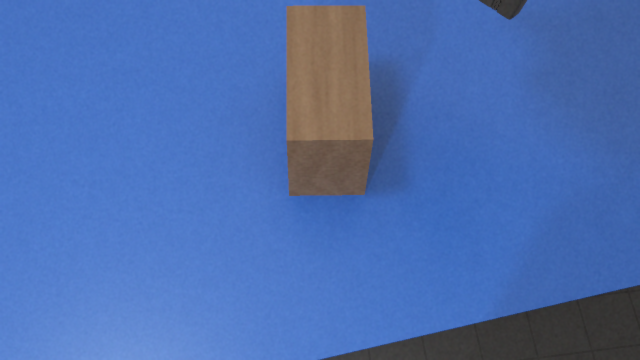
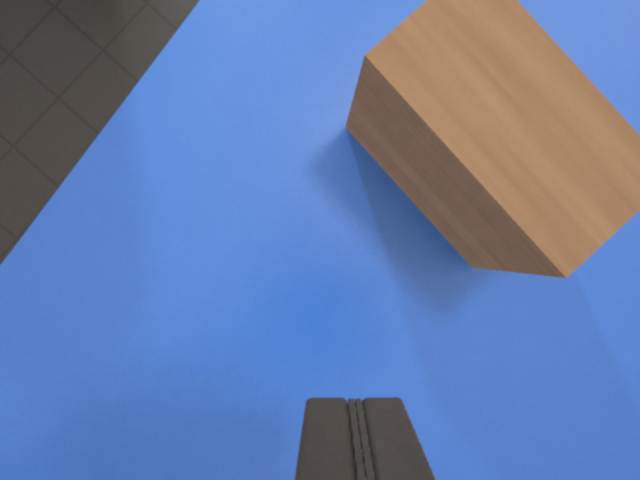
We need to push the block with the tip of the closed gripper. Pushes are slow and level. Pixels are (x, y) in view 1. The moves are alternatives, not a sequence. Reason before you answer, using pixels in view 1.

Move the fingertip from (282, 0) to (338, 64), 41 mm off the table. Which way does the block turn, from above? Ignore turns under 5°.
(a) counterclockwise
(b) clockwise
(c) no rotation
Center of mass: (326, 102)
Looking along the push, its line passes 22 mm left of the center of mass.
Pushing on the left turns it clockwise.
Answer: b

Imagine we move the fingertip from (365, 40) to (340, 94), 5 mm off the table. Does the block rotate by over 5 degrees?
Center of mass: (326, 102)
The line of the push goes through the center of mass.
That leaves almost no lever to turn it.
Answer: No.
